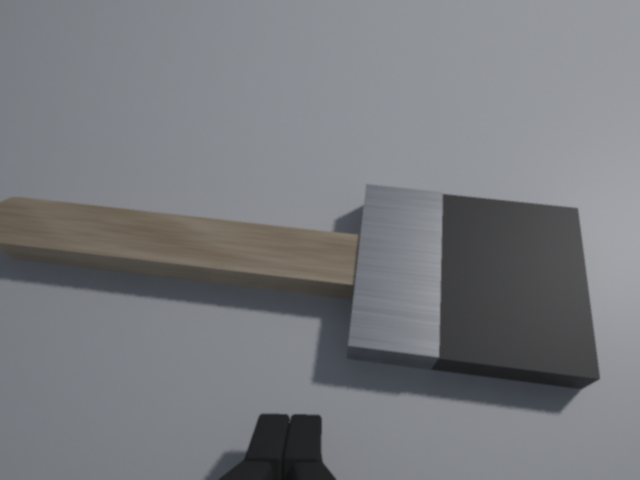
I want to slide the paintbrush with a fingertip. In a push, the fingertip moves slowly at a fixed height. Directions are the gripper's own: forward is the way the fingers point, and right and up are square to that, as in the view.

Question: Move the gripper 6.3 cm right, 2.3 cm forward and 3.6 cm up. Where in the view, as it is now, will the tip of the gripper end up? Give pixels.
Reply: [497, 295]

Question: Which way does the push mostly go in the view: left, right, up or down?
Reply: right

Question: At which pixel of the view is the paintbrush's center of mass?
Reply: [352, 267]

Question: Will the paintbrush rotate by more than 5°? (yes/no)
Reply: yes
